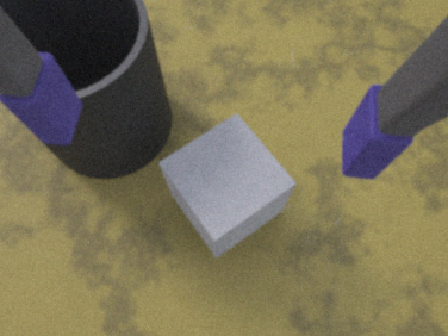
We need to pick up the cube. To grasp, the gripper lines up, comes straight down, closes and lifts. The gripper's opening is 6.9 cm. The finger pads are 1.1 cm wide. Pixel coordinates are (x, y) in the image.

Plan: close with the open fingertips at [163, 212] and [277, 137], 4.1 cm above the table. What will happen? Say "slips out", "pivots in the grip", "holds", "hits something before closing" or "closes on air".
holds
